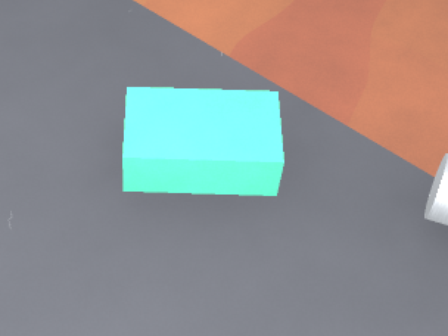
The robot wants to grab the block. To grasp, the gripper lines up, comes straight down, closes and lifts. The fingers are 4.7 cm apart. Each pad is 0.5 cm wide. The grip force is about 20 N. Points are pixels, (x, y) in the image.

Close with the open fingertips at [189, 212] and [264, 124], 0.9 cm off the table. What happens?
A finger hits the block on the way in.
